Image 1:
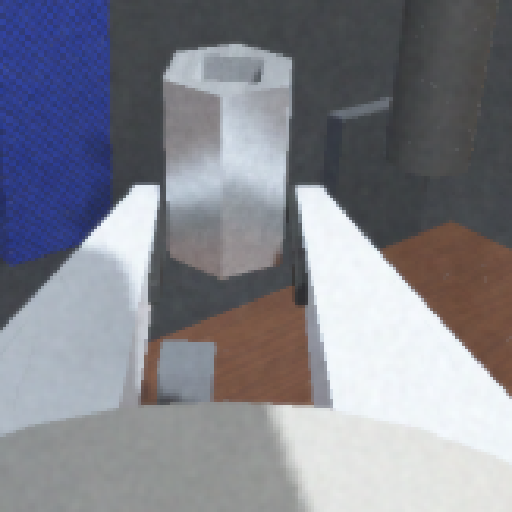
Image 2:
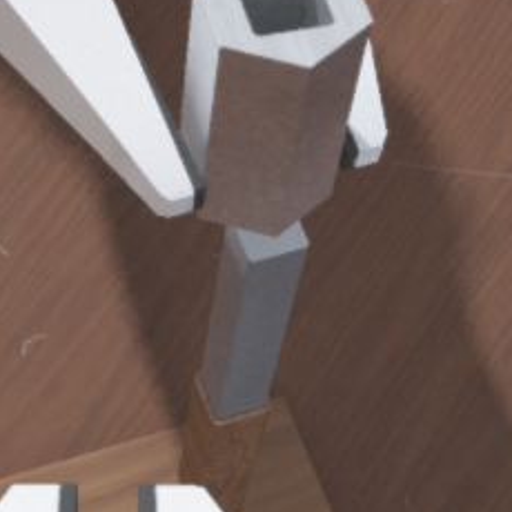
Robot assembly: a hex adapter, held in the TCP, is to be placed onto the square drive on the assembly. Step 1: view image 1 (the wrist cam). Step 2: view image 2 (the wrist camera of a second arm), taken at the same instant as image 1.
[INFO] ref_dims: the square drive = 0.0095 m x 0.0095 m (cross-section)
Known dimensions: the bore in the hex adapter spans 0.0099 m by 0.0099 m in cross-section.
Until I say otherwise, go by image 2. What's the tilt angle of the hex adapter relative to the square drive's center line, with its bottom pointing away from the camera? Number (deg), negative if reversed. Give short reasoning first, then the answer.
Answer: Bottom at [253, 176]
30 mm back along its center line: [281, 10]
If it were straight, that would be at [281, 29]
The difference has a component of 18.9 px further from the camera
At about 6.84 px/mm, that's 18.9 / 6.84 = 2.8 mm
Its back end leans asin(2.8 / 30) = 5° that way, so its bottom points nearer to the camera
So: -5

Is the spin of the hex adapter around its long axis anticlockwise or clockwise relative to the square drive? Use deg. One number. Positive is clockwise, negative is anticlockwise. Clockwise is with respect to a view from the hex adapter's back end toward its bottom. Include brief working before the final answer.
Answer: Across its bottom, its midline runs from [187, 188] to [318, 165]
Matched to the square drive, that would run from [188, 193] to [316, 161]
So it's rolled about 5° clockwise
So: +5

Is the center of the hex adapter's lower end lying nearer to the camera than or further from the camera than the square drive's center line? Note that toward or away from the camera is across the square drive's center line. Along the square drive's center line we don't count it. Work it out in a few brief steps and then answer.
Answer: Image 2: bottom at [253, 176], square drive at [268, 227]
Image 1: bottom at [228, 243], square drive at [186, 357]
Let g be the gap along the axis, d the offset away from image 2's camera, and s the offset to the right in image 2
s ≈ -3.5 mm
In image 2 it looks 6.2 mm out along the axis: 0.55 g + 0.84 d + 0.01 s = 6.2
In image 1 it looks 19.0 mm out along the axis: 0.81 g - 0.49 d + 0.33 s = 19.0
Solving: g = 21.0 mm, d = -6.4 mm
So: Nearer

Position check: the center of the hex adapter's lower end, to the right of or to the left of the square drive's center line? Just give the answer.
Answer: Left
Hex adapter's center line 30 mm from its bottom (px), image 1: [229, 78]
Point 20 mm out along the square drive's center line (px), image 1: [189, 257]
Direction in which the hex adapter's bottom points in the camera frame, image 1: [-0.01, 0.87, 0.49]
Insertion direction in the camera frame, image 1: [-0.05, 0.91, 0.41]
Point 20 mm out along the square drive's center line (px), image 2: [286, 148]
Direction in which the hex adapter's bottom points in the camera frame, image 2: [-0.03, 0.48, 0.87]
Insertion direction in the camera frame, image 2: [-0.03, 0.40, 0.92]
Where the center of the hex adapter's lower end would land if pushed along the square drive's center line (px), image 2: [237, 259]
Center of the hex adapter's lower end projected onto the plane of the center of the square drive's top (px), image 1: [223, 346]

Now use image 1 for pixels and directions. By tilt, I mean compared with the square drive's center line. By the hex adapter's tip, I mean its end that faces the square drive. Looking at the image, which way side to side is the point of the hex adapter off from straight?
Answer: Right
